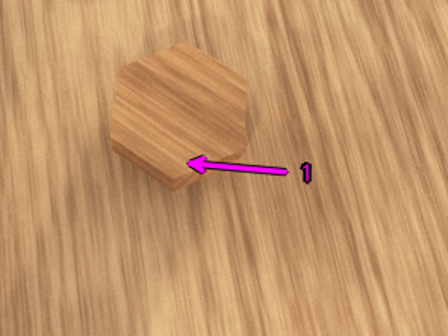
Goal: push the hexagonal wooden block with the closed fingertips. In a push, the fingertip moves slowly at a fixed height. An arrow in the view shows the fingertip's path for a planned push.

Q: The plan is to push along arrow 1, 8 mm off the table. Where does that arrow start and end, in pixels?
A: From [285, 172] to [191, 163]

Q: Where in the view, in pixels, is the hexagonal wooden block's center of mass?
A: [179, 115]

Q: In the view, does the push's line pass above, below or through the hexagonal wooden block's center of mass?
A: Below it

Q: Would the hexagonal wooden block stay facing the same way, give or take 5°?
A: No
